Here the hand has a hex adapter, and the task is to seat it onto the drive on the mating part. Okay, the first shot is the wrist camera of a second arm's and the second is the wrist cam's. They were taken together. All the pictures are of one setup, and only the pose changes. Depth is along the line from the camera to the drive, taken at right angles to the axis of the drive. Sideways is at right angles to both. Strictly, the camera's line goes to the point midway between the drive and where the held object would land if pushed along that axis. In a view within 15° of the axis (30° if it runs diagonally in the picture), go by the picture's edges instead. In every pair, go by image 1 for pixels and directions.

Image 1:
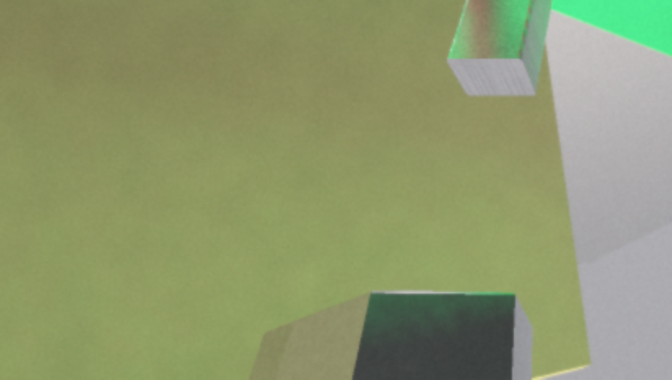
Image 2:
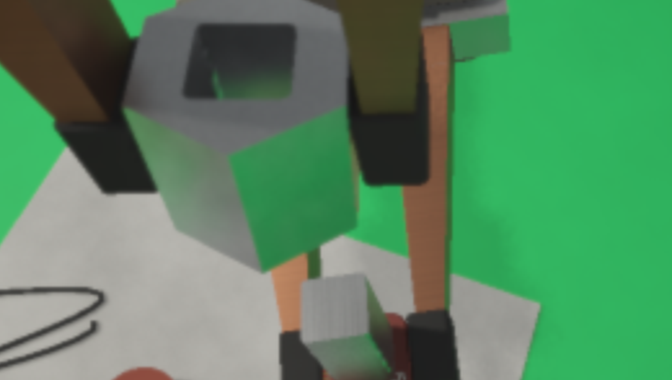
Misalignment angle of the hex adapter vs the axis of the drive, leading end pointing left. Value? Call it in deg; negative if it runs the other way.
+7
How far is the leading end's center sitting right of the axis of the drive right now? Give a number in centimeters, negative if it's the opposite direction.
-0.21
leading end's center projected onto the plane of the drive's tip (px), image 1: [483, 63]

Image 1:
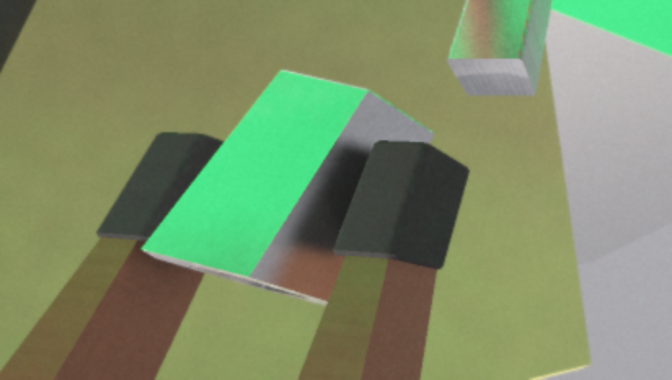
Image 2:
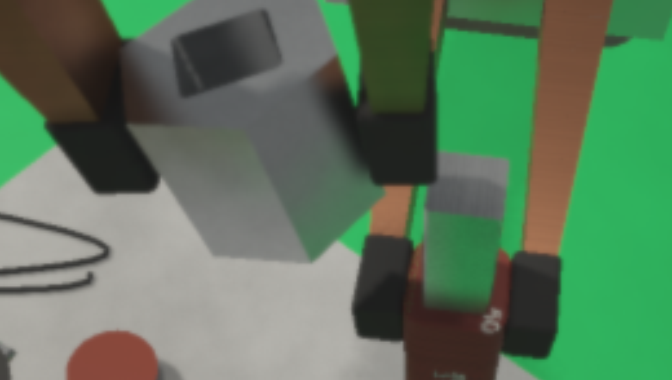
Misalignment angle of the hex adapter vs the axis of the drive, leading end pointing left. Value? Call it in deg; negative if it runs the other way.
-10
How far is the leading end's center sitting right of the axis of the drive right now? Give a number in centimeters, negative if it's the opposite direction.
-1.99
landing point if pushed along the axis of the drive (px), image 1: [362, 99]

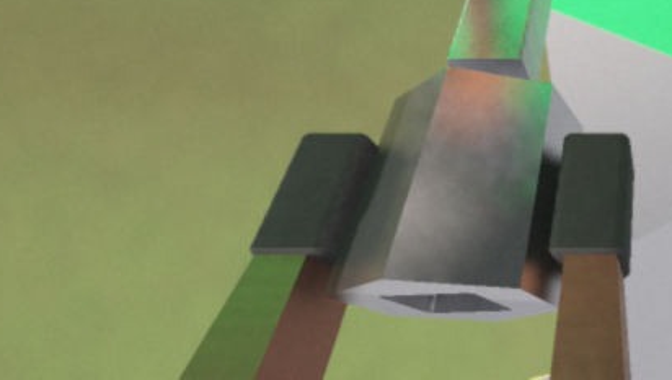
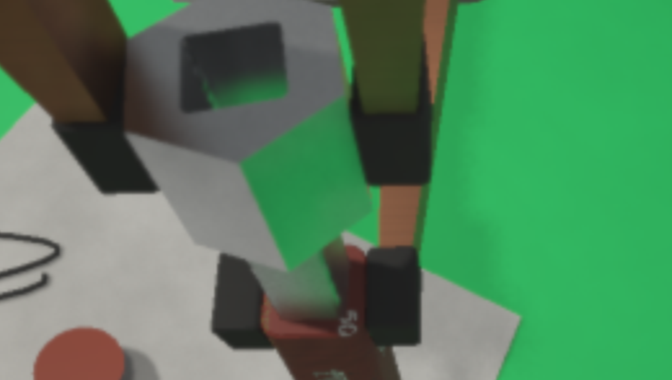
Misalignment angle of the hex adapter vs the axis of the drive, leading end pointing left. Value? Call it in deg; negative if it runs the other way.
0
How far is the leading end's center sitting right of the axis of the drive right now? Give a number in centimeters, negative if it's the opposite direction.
+0.14
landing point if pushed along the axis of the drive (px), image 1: [501, 78]
